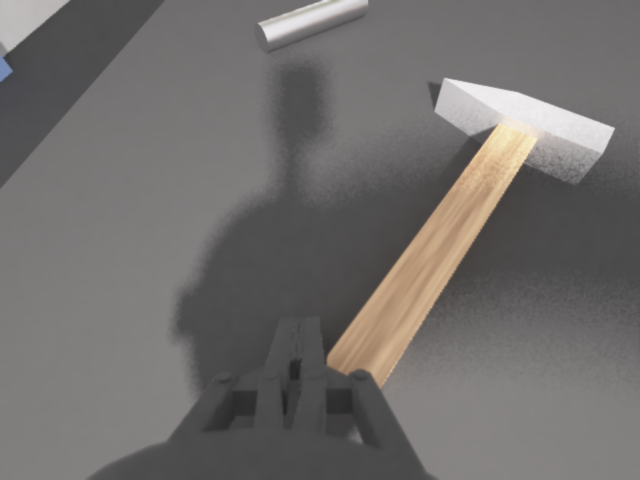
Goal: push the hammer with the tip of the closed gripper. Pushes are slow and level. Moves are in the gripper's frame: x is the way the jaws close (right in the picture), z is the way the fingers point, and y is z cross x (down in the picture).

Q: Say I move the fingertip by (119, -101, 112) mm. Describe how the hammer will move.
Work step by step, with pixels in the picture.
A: The push goes from (300, 326) to (477, 110).
In the picture, it goes mostly up.
The center of mass is at (519, 140). Projected to the push's height, it's at (515, 147).
The push's line passes left of the center of mass.
Pushing up, left of the center of mass, turns it clockwise.
Answer: It slides, and turns clockwise by about 20° (seen from above).

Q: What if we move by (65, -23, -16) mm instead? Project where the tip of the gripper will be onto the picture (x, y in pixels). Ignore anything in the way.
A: (459, 289)

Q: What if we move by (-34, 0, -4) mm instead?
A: (223, 332)

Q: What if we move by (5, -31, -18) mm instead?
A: (307, 274)
